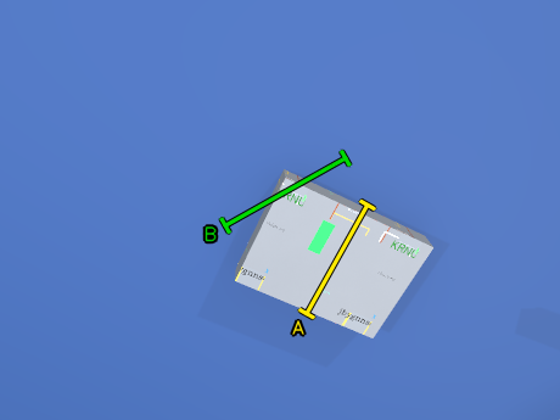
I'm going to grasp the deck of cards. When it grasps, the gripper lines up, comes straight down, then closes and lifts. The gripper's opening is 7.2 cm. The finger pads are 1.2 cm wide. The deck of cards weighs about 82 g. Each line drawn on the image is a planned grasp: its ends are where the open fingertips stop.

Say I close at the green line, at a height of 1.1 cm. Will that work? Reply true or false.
false
